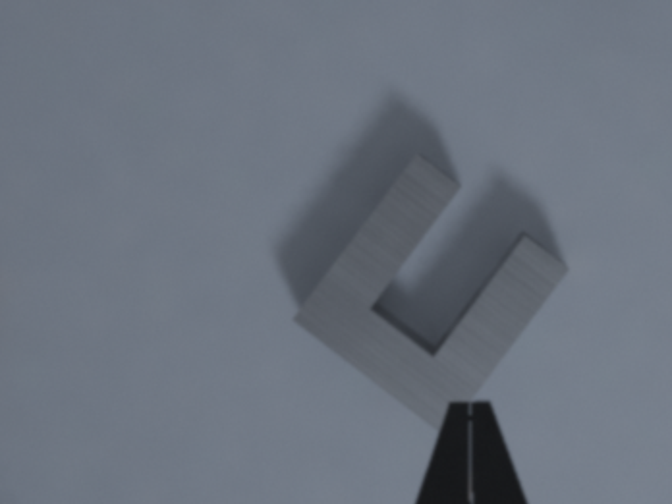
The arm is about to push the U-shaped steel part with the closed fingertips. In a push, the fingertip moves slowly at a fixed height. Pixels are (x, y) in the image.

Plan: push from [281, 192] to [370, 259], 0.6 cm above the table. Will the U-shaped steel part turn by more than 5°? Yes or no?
No
